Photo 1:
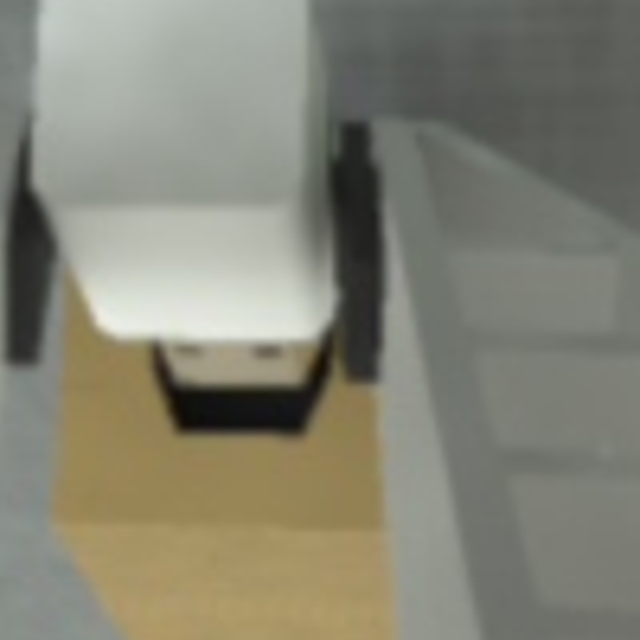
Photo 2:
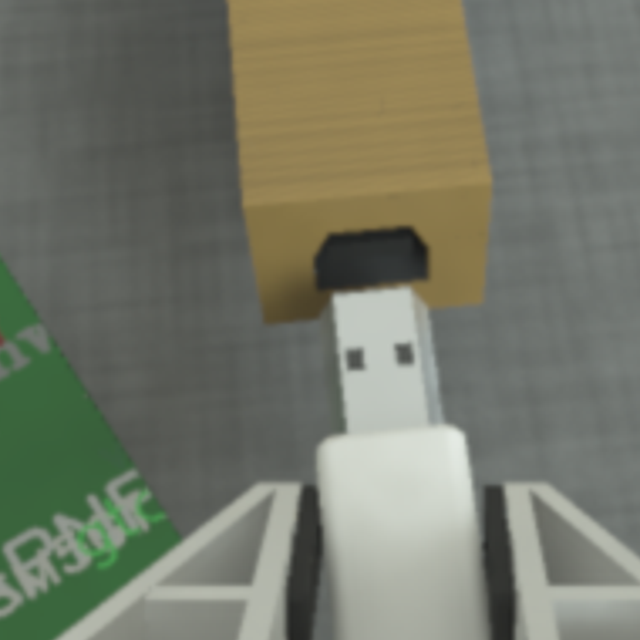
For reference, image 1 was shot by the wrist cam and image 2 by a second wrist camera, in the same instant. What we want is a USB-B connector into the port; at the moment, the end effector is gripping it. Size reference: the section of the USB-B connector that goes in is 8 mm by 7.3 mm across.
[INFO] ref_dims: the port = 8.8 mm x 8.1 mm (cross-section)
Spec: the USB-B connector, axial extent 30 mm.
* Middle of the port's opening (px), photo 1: (242, 353)
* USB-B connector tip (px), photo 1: (242, 308)
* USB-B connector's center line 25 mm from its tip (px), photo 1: (183, 124)
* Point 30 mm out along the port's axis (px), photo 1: (173, 130)
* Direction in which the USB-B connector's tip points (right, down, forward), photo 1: [0.18, 0.36, 0.92]
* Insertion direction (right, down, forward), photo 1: [0.18, 0.38, 0.91]
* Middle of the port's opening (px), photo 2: (371, 258)
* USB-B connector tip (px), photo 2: (372, 314)
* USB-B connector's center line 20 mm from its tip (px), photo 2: (403, 566)
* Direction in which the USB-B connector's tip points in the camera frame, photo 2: [-0.12, -0.86, 0.50]
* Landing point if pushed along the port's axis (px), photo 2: (367, 265)
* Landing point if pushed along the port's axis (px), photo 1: (250, 335)
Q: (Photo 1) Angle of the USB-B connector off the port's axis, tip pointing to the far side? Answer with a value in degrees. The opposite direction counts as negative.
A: 1
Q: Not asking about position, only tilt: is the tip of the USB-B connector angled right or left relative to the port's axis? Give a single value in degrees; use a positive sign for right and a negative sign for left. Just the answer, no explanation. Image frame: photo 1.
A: 0
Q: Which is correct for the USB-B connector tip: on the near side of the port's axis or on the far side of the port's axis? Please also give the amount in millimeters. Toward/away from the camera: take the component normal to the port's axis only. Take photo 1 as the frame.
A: Far side, 0.8 mm
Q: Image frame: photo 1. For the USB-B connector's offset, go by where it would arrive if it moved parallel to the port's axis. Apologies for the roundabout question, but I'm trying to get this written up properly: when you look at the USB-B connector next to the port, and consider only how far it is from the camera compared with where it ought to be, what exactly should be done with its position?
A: Move it closer to the camera
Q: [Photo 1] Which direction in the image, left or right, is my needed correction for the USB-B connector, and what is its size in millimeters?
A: Left, 0.6 mm
